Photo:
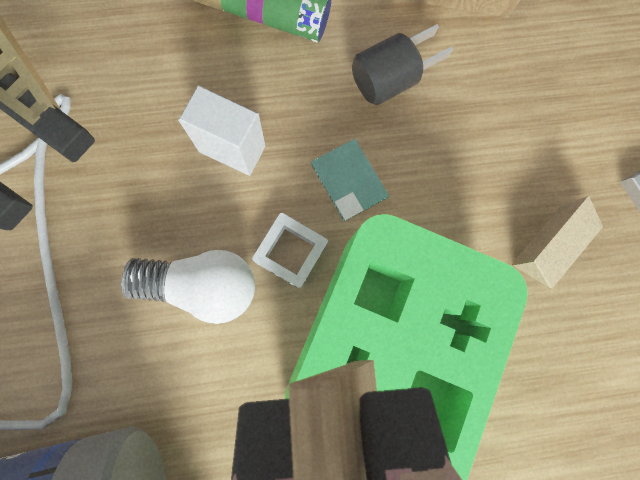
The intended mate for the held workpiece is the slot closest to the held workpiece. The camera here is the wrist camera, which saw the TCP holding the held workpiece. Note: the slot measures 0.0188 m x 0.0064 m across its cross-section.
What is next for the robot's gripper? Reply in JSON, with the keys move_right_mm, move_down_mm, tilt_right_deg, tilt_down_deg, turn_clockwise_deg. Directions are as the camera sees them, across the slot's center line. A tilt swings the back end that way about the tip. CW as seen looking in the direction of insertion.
{"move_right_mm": -1.5, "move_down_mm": -0.8, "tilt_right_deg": 13, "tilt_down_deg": 6, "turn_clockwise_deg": 28}
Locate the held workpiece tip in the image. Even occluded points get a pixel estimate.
[367, 392]
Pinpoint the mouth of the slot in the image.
[351, 375]
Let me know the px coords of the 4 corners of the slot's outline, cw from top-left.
[353, 345], [370, 352], [349, 405], [332, 398]
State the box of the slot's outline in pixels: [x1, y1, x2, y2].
[332, 345, 370, 405]
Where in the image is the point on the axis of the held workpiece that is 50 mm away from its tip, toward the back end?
[347, 424]
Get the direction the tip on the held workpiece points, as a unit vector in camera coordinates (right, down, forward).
[0.18, 0.24, 0.95]
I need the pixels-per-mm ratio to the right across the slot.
2.9
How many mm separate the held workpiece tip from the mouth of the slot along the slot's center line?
Can't tell exactly from nearly end-on: roughly 17 to 33 mm. A side view would help.
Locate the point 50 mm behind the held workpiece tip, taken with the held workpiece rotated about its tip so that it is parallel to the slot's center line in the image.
[417, 456]
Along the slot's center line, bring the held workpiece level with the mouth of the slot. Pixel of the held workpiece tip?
[355, 377]
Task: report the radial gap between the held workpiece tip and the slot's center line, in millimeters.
1.7 mm
